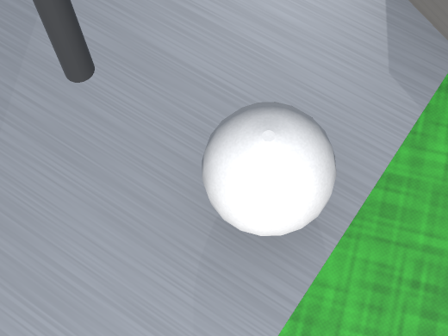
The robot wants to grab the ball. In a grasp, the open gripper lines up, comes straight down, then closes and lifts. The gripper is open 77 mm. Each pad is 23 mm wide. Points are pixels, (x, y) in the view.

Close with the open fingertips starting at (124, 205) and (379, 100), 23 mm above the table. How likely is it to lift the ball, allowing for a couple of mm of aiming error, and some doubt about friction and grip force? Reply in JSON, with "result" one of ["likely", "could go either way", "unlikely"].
{"result": "could go either way"}
